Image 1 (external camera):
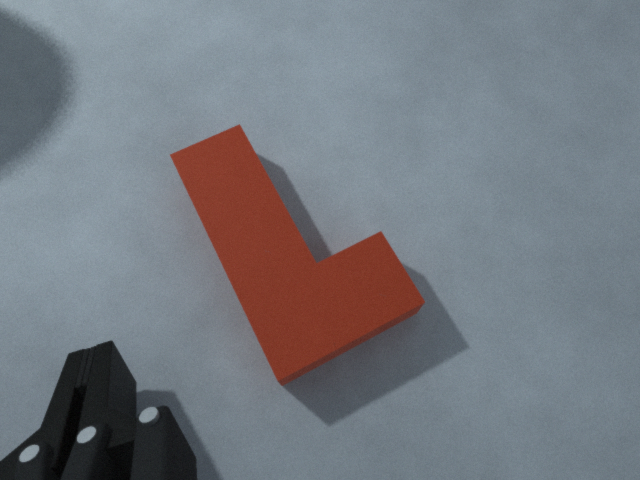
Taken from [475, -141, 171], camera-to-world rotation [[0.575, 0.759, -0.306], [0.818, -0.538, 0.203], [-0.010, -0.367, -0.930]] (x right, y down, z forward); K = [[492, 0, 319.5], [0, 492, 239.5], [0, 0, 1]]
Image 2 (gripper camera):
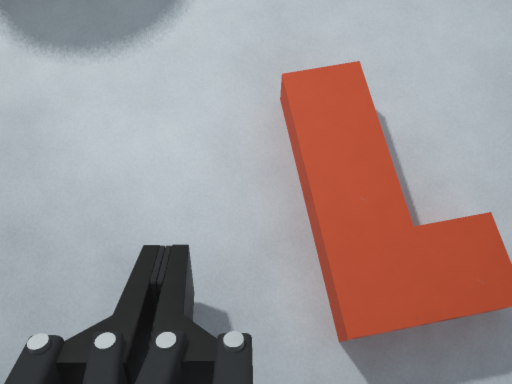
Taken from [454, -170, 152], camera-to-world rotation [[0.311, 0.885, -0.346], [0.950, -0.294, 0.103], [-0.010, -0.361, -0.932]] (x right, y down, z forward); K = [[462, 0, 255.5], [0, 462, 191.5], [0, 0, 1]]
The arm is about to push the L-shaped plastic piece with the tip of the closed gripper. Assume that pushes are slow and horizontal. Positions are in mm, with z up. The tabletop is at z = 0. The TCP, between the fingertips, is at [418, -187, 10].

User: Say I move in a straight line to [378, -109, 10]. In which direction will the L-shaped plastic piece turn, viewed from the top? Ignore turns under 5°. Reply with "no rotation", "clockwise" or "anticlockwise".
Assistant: clockwise
